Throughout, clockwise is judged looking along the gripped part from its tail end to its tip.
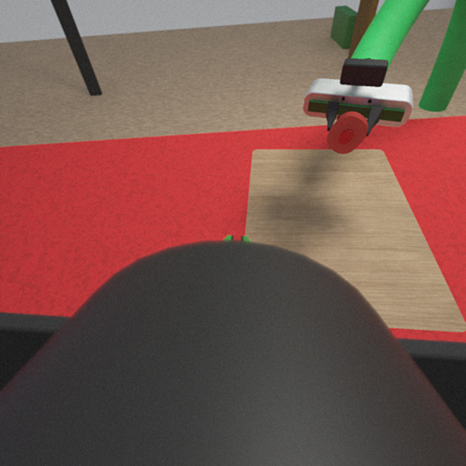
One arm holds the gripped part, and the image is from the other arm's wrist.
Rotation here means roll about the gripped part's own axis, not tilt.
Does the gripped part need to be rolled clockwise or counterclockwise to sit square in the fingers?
clockwise
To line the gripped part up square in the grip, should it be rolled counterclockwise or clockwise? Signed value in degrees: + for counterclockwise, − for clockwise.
-28.3
